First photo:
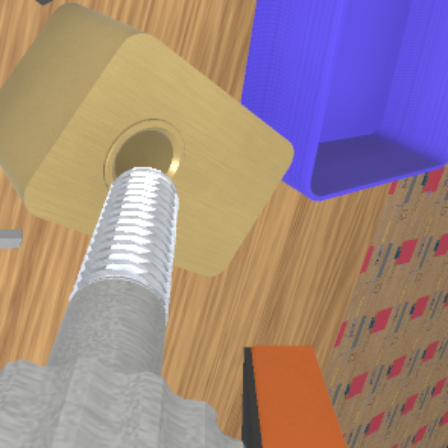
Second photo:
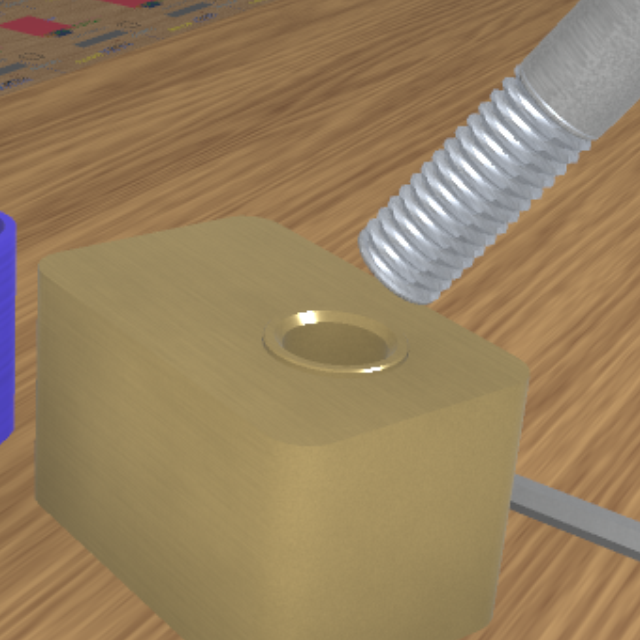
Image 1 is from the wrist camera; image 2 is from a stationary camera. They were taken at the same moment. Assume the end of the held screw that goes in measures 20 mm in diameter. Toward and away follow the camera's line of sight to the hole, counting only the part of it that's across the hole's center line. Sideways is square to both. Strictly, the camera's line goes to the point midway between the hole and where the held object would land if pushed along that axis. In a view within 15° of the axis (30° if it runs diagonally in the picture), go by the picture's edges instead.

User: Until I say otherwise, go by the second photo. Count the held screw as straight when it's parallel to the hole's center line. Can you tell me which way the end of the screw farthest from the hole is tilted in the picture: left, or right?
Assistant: Right
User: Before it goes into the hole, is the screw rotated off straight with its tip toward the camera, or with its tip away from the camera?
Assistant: It's rotated with its tip away from the camera.
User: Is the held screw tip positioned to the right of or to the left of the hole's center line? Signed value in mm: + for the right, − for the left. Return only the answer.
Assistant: 10
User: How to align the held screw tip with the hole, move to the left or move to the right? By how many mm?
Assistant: left, 10 mm
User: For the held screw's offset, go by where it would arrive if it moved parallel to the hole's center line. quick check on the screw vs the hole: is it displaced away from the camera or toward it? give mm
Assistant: toward the camera, 1 mm
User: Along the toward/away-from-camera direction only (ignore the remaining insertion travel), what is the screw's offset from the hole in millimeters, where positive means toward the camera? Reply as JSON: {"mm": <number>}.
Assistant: {"mm": 1}
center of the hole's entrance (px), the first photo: [147, 163]
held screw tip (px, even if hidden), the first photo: [144, 196]
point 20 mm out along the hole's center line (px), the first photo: [181, 191]
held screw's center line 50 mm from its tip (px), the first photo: [113, 333]
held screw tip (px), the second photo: [395, 268]
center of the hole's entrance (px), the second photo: [336, 337]
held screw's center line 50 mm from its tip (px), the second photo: [575, 84]
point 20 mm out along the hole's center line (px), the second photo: [345, 243]
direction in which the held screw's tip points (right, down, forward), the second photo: [-0.60, 0.65, 0.47]
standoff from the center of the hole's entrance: 16 mm
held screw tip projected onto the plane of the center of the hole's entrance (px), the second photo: [386, 344]
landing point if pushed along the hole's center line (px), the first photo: [118, 172]
